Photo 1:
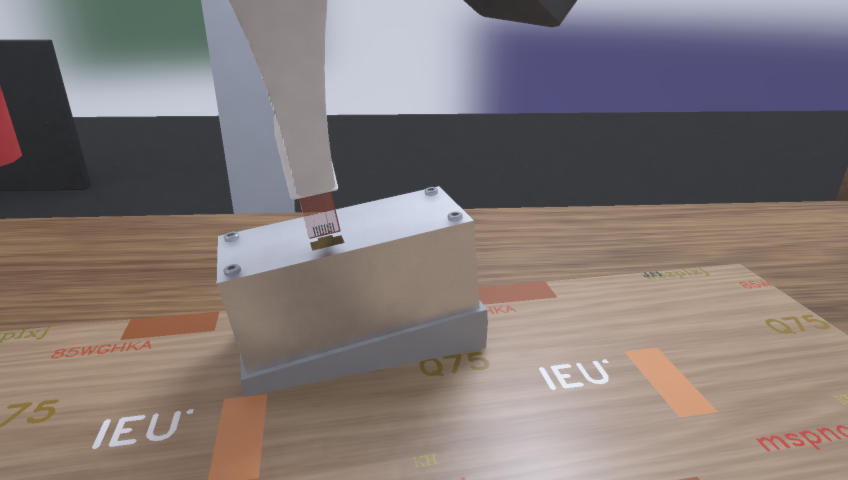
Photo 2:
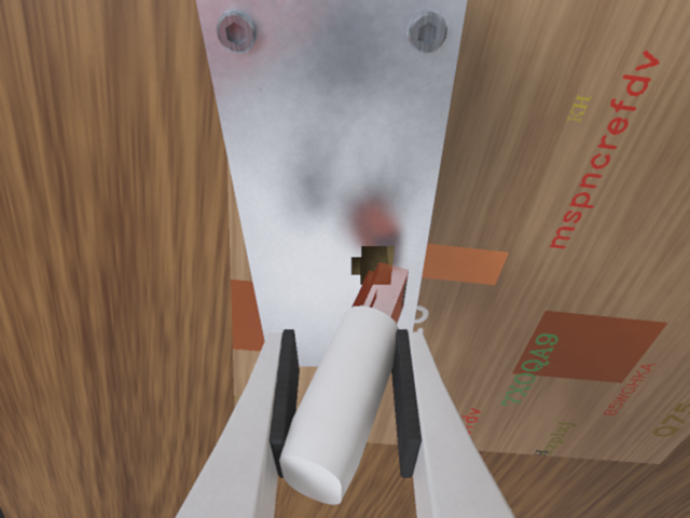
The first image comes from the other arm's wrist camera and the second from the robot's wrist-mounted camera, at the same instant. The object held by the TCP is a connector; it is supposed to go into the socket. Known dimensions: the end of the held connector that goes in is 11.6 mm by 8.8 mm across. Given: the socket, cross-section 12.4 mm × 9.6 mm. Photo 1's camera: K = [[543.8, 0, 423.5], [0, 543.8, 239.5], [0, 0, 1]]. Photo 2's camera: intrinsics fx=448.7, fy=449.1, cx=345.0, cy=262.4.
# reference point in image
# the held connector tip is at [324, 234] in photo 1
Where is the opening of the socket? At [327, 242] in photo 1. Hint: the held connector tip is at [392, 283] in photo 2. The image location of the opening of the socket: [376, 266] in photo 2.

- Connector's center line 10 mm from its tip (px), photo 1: [318, 208]
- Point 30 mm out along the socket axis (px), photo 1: [311, 168]
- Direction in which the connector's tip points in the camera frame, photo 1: [0.21, 0.97, 0.14]
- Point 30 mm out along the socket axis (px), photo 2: [384, 380]
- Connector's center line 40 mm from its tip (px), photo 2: [323, 451]
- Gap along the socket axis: 5.1 mm
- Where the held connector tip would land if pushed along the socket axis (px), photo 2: [390, 267]
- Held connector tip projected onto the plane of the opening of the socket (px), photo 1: [327, 246]

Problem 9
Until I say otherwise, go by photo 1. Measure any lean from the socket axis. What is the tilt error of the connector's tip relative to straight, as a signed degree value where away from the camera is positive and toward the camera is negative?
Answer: -20°

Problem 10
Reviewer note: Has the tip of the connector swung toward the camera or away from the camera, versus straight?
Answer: The tip has swung 20° toward the camera.

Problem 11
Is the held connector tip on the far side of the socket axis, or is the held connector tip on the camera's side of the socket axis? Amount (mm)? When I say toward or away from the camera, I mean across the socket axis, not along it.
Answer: Camera's side, 3.3 mm
